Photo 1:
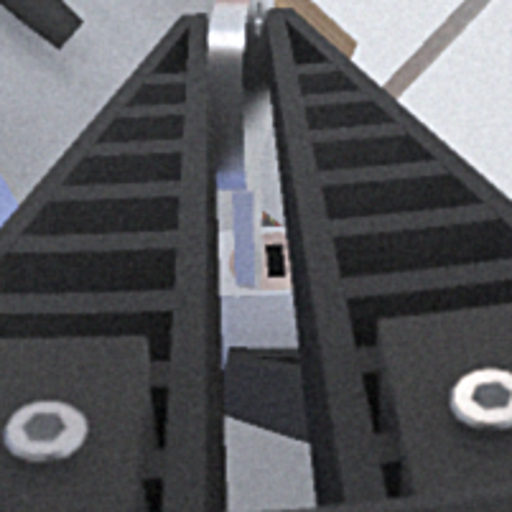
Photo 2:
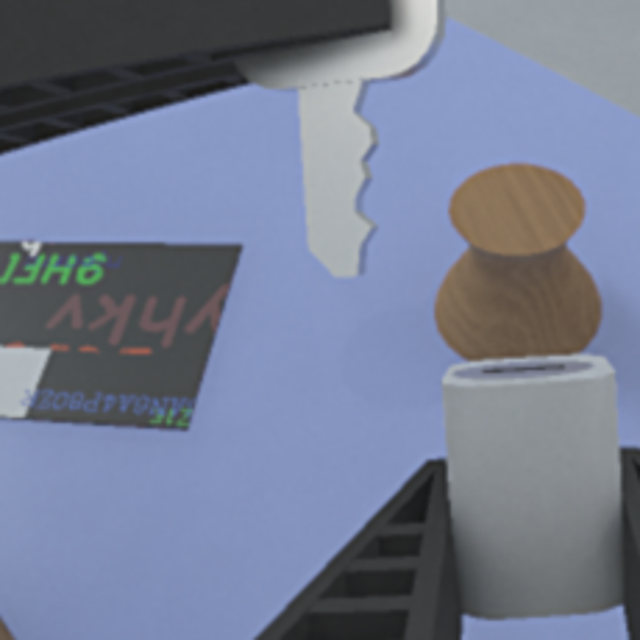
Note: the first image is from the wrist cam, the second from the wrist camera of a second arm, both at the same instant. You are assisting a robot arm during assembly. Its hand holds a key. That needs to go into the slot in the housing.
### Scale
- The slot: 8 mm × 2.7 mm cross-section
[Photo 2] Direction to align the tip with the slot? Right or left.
Right

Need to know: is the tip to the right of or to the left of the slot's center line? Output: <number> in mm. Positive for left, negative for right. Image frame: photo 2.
16.2

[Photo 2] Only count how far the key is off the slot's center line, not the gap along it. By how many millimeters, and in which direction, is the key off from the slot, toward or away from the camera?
5.1 mm away from the camera

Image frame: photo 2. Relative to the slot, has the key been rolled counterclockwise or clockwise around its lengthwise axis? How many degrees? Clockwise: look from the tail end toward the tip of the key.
11° clockwise

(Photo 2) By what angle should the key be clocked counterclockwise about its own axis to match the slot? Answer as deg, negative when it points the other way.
11

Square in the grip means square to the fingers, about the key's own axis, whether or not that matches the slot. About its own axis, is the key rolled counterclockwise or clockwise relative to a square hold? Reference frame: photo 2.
Clockwise

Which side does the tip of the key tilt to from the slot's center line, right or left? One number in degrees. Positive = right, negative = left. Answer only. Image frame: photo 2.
0
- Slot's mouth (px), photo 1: (275, 260)
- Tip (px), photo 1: (250, 282)
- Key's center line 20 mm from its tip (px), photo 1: (247, 150)
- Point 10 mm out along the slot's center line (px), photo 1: (273, 205)
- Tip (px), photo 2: (350, 275)
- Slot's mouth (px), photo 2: (523, 369)
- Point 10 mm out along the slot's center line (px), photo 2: (516, 265)
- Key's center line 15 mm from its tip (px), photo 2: (340, 125)
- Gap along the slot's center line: 10.0 mm
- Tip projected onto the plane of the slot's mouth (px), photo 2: (357, 375)
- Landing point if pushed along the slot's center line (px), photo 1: (254, 339)

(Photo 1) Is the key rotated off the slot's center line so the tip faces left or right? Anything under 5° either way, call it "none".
none

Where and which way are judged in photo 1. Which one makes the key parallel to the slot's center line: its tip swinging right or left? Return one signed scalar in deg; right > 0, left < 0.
1
